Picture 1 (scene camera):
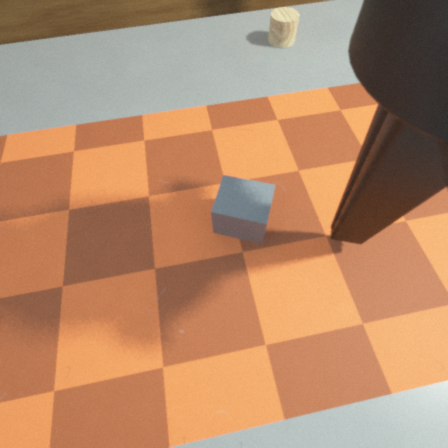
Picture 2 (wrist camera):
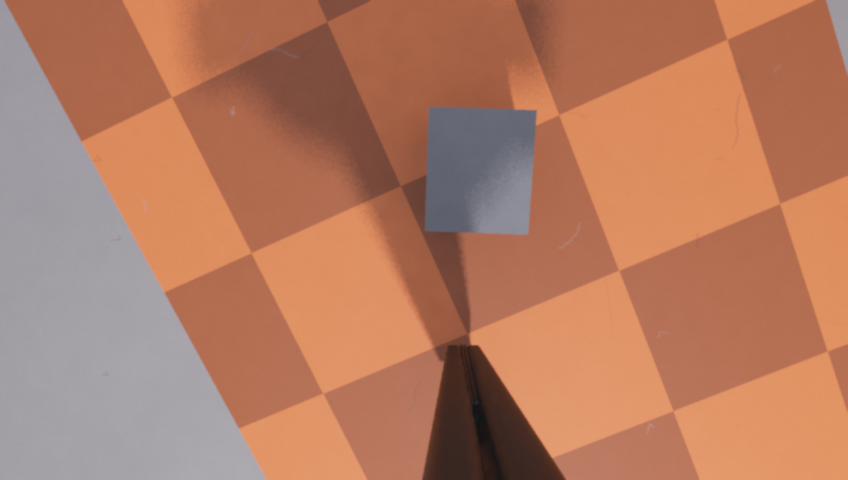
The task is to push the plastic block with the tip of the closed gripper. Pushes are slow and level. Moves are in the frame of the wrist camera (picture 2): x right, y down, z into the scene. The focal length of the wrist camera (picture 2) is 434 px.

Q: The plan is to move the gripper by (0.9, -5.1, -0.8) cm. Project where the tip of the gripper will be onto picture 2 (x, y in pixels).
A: (496, 211)

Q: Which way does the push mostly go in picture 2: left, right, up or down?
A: up

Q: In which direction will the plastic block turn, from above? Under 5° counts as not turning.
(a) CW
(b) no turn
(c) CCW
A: c

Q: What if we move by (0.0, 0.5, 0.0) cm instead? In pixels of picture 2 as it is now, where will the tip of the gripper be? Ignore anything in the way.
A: (463, 384)
